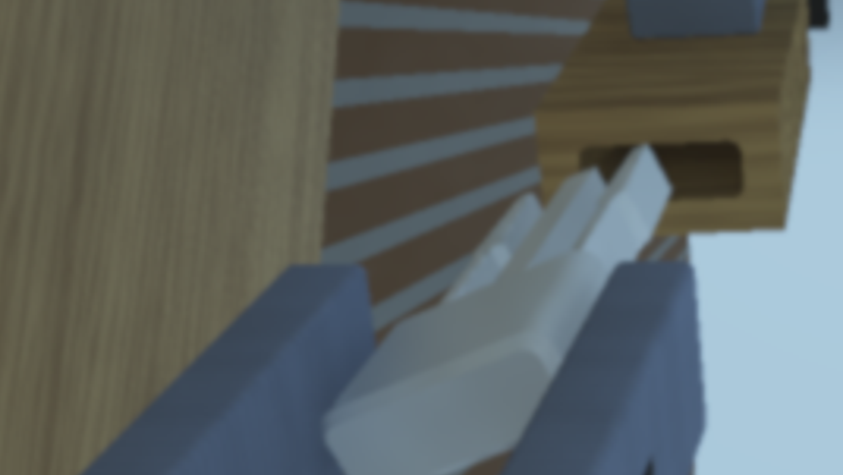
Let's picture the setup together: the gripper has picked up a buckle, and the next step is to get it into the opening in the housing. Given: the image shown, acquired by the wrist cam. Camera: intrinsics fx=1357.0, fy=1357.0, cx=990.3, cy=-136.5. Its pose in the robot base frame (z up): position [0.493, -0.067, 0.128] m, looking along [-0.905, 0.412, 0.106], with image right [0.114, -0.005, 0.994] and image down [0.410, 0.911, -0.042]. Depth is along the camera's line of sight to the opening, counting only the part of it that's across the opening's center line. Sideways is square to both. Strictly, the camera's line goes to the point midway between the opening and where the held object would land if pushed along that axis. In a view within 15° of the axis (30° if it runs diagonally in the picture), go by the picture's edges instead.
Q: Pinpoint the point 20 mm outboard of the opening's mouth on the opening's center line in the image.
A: [628, 260]
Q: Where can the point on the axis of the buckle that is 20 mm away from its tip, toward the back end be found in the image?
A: [532, 291]
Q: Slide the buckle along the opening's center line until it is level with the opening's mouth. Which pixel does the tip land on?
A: [616, 148]
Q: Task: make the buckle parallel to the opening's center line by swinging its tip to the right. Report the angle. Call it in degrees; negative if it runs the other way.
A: -4
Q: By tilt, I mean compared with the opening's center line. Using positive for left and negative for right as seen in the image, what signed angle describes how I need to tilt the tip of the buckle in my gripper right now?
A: 4°
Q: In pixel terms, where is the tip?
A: [595, 194]
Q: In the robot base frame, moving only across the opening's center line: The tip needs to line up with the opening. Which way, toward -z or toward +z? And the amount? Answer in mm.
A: 5.1 mm +z
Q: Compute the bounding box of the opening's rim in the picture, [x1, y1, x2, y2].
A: [577, 139, 744, 204]
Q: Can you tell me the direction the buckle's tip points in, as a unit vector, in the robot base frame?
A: [-0.97, 0.19, 0.13]
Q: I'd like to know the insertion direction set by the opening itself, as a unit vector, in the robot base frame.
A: [-0.98, 0.18, 0.05]
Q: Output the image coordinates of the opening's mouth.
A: [661, 172]
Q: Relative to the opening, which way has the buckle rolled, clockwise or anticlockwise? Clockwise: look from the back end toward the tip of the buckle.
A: Anticlockwise
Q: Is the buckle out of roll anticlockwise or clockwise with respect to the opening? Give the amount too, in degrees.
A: 23° anticlockwise
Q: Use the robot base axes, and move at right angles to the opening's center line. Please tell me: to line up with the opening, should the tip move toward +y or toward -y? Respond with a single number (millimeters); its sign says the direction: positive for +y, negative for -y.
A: 3.2
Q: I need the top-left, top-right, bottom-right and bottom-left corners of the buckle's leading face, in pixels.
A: [518, 197], [646, 143], [672, 190], [544, 243]
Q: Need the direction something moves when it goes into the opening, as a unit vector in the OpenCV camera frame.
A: [-0.06, -0.24, 0.97]
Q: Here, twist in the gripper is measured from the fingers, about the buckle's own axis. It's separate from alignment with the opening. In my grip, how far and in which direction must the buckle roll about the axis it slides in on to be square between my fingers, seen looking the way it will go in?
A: 23° clockwise
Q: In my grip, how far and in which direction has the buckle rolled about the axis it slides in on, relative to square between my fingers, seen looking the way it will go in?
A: 23° counterclockwise
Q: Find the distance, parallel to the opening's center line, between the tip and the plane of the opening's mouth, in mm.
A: 11.3 mm
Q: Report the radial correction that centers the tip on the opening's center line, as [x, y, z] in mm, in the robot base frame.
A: [0.9, 3.2, 5.1]
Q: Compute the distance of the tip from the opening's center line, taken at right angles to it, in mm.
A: 6.0
